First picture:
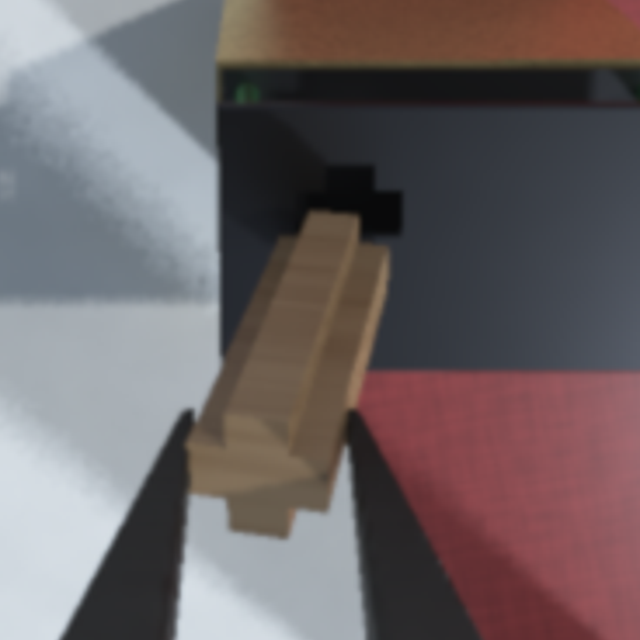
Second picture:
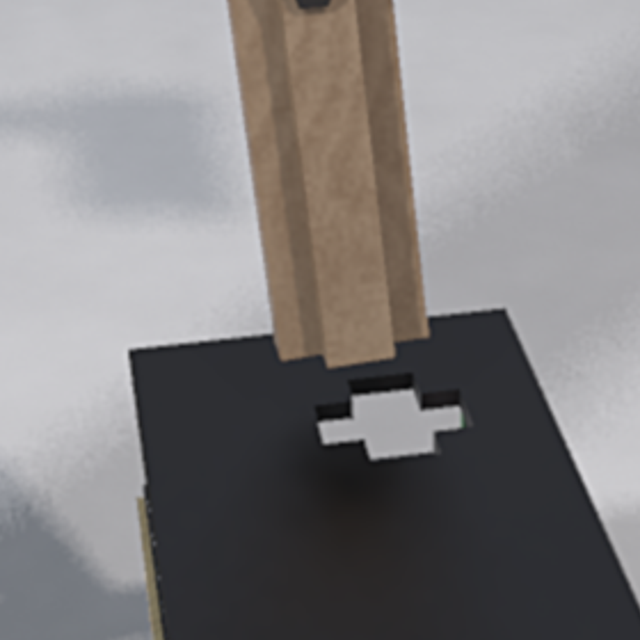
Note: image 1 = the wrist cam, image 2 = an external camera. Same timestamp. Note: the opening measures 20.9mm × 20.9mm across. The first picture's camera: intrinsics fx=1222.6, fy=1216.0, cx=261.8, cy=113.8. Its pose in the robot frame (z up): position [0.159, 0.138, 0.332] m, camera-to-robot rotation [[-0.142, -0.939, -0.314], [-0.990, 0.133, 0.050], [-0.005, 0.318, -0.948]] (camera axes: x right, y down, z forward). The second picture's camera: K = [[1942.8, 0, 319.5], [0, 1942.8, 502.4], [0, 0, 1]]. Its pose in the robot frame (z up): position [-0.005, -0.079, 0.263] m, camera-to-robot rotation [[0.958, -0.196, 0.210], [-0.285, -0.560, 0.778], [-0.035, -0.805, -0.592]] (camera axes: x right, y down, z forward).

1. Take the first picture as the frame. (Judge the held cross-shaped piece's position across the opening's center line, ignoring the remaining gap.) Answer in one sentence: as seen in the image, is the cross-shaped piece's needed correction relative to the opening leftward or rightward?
Its needed correction is rightward.
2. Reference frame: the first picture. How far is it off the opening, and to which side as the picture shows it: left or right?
4.3 mm to the left
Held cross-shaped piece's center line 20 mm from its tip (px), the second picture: (333, 196)
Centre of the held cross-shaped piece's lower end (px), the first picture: (333, 262)
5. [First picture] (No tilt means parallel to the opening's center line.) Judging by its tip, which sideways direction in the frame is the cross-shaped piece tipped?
Right
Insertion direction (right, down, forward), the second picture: [0.04, 0.81, 0.59]
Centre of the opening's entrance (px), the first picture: (349, 213)
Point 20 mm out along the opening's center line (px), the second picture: (390, 290)
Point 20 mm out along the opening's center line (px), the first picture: (356, 257)
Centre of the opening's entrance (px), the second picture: (392, 415)
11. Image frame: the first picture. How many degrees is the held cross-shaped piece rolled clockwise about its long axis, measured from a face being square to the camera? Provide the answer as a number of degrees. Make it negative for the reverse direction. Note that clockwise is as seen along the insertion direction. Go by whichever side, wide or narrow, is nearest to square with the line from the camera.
-16.4
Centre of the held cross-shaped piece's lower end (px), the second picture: (350, 337)
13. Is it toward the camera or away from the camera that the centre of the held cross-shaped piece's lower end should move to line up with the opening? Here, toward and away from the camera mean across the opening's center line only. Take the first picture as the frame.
Toward
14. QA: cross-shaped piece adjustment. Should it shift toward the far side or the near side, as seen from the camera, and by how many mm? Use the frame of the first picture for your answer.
Near side, 4.5 mm
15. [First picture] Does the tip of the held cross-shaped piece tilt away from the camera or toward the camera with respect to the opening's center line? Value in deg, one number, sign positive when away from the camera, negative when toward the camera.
-1.5
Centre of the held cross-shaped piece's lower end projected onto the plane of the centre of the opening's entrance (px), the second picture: (352, 405)
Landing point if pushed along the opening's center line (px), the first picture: (330, 237)
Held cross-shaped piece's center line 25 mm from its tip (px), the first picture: (308, 331)
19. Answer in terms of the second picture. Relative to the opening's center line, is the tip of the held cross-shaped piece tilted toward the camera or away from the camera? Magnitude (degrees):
11.8° toward
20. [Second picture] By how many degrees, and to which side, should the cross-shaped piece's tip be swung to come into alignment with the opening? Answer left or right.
5.1 degrees, left
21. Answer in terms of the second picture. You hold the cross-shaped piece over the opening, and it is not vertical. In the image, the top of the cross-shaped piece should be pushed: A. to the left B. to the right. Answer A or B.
B
